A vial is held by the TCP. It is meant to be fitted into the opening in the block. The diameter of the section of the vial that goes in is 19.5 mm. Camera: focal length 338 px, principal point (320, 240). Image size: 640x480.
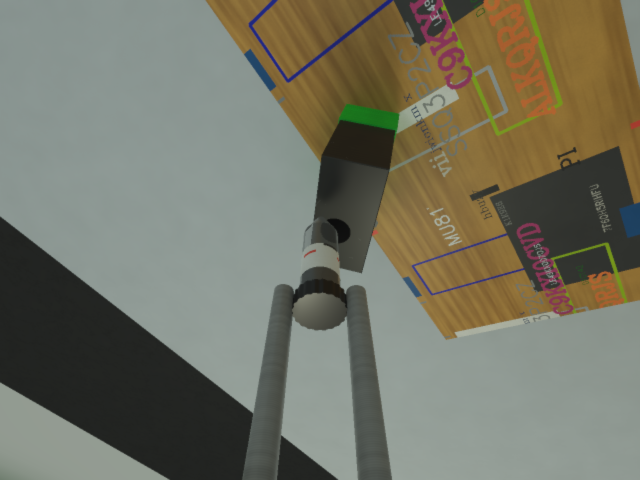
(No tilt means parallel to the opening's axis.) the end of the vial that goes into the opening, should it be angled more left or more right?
right

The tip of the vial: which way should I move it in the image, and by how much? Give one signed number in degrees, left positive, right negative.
-11°

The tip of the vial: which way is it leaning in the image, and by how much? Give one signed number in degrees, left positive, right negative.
11°

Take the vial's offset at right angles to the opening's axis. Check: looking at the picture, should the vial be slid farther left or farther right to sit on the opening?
Farther right

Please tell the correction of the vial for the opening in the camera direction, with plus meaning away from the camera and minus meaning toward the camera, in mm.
+13.1 mm

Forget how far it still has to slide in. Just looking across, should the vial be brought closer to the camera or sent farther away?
farther away

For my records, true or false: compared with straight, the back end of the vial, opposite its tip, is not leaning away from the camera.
True

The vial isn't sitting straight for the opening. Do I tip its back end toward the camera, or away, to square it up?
Away
